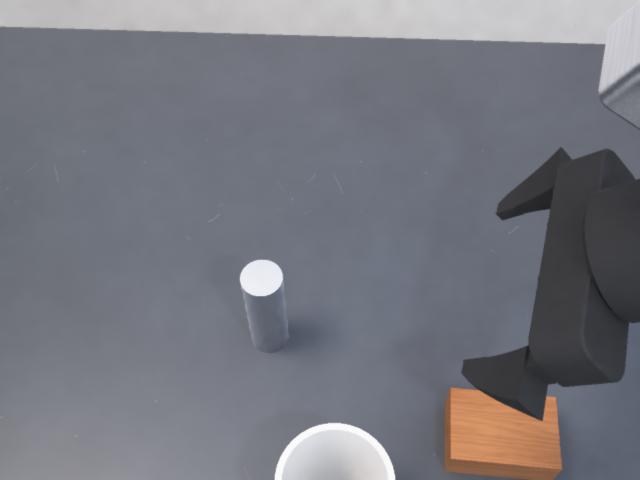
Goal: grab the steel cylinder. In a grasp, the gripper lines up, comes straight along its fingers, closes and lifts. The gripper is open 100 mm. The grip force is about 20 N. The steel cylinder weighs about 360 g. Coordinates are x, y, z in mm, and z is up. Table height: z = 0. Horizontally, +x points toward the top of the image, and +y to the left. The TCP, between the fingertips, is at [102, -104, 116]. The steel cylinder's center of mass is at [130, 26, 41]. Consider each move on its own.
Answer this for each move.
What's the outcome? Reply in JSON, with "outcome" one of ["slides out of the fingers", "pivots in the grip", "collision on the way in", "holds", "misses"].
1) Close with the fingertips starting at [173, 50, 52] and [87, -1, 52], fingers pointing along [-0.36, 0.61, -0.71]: {"outcome": "holds"}
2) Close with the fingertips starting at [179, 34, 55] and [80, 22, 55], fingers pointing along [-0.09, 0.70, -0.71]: {"outcome": "holds"}
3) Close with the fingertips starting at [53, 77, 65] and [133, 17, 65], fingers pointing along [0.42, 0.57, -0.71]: {"outcome": "collision on the way in"}
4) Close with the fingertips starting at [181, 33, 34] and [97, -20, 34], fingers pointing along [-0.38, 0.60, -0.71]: {"outcome": "misses"}
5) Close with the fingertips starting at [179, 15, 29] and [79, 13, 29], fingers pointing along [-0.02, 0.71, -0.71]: {"outcome": "slides out of the fingers"}
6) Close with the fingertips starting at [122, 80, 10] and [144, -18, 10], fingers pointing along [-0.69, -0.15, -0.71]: {"outcome": "holds"}
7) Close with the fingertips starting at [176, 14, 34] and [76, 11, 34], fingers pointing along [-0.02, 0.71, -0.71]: {"outcome": "slides out of the fingers"}
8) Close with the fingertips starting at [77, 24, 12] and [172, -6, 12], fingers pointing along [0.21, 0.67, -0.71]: {"outcome": "collision on the way in"}
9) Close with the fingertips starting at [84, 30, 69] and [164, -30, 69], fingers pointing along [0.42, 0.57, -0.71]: {"outcome": "misses"}
